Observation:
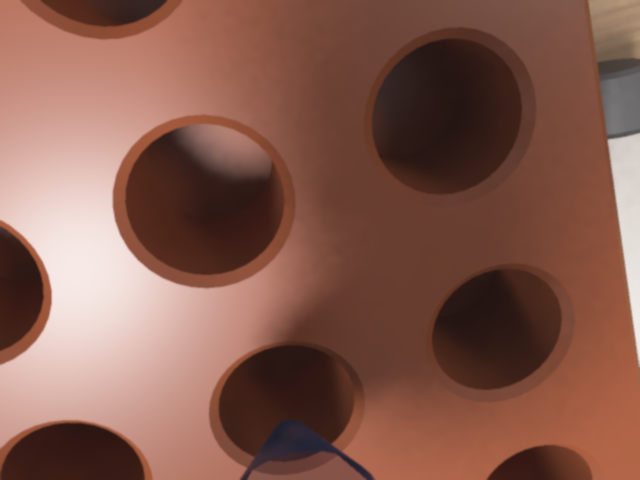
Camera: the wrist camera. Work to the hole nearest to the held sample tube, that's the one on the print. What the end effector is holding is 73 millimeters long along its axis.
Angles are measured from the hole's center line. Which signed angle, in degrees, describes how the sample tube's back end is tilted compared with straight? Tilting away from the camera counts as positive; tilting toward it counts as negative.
-2.4°
